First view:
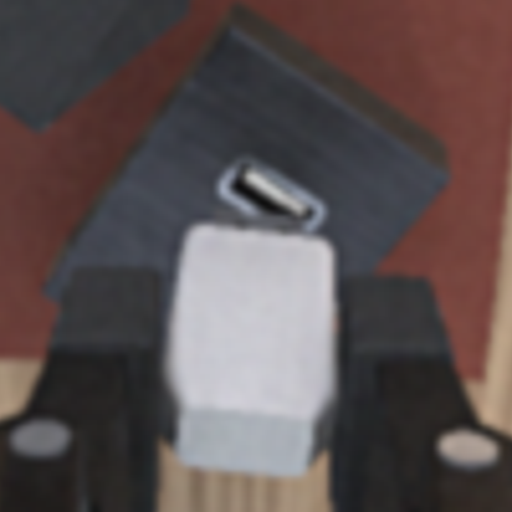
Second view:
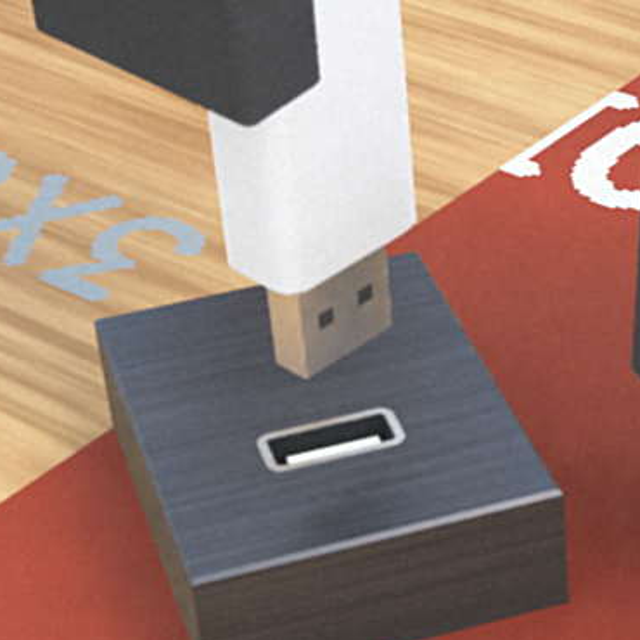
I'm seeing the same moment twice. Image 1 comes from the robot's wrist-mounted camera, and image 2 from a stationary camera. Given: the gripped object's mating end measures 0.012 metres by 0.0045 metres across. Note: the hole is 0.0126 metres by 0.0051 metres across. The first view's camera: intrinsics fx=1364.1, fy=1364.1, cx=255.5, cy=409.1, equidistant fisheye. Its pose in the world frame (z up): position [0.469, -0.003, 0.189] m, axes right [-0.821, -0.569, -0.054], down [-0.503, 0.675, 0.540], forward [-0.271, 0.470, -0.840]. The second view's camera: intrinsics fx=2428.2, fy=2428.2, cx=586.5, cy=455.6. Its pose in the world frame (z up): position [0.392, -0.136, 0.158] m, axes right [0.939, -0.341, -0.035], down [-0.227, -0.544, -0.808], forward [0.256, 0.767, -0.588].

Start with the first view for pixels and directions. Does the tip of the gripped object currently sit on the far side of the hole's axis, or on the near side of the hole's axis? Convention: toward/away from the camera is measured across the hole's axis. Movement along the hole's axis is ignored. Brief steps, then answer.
The first view: leading end at (259, 227), hole at (271, 199)
The second view: leading end at (334, 345), hole at (331, 439)
Let g be the gap along the axis, d the offset away from the first view's camera, and s the offset to the right in the first view
s ≈ -1.3 mm
In the first view it looks 3.9 mm out along the axis: 0.41 g + 0.91 d + 0.01 s = 3.9
In the second view it looks 9.3 mm out along the axis: 0.82 g + 0.44 d - 0.37 s = 9.3
Solving: g = 11.1 mm, d = -0.7 mm
Answer: Near side
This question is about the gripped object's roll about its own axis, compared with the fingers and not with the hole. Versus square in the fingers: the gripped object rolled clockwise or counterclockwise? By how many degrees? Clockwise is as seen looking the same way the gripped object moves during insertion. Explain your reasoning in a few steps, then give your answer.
Across its leading end, its midline runs from (213, 222) to (304, 232)
Square in the fingers, that would run from (213, 225) to (304, 229)
So it's rolled about 5° clockwise
Answer: Clockwise, 5 degrees
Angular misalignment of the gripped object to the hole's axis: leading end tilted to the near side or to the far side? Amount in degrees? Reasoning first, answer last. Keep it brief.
If it were straight, the gripped object would be seen about 25° from end-on
It's seen about 23° from end-on
Its back end leans 25 - 23 = 2° to the near side, so its leading end points to the far side
Answer: Far side, 2 degrees
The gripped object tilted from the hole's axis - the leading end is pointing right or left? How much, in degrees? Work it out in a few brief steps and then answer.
Leading end at (259, 227)
50 mm back along its center line: (245, 426)
If it were straight, that would be at (233, 438)
The difference has a component of 10.7 px right
At about 9.97 px/mm, that's 10.7 / 9.97 = 1.1 mm
Its back end leans asin(1.1 / 50) = 1° that way, so its leading end points left
Answer: Left, 1 degree
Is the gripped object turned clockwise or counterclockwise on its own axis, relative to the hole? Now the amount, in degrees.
Counterclockwise, 28 degrees
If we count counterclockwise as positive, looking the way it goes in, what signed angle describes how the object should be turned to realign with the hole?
-28°
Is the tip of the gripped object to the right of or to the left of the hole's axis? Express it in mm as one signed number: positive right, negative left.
-1.3
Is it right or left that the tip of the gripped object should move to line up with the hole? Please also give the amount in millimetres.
Right, 1.3 mm
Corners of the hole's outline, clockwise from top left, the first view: (245, 161), (319, 210), (298, 236), (224, 188)
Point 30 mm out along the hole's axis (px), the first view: (261, 300)
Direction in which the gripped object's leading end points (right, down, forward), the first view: [0.03, -0.51, 0.86]
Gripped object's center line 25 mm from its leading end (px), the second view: (311, 127)
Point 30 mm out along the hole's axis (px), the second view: (300, 183)
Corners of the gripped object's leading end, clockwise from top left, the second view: (275, 364), (362, 310), (393, 327), (306, 381)
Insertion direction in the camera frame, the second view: [0.03, 0.81, 0.59]
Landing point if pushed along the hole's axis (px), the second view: (345, 436)
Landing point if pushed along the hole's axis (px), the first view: (263, 193)
